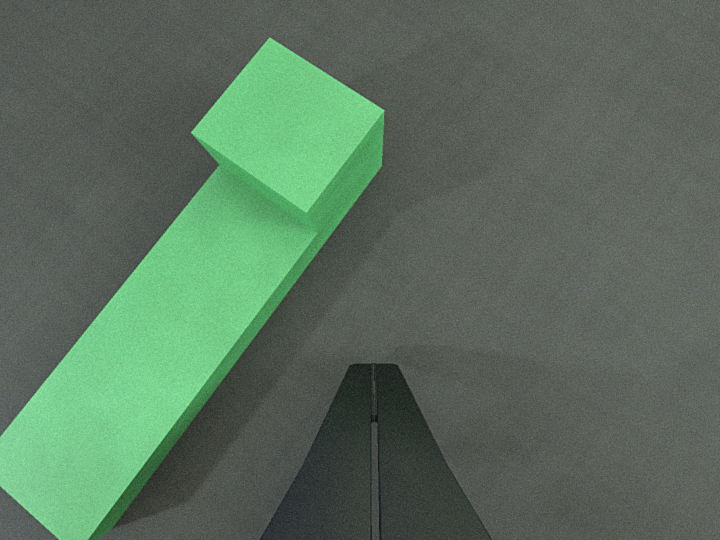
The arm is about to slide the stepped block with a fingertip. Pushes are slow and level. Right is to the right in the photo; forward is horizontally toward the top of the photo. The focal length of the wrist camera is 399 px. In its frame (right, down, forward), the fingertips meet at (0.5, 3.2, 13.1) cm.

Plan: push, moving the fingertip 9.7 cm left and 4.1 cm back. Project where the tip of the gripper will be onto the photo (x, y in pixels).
(70, 498)

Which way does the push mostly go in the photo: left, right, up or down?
left

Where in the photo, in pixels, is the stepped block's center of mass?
(222, 263)

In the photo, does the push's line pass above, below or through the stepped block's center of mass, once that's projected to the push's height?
Below it

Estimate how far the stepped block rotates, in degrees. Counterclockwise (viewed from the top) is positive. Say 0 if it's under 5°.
-10
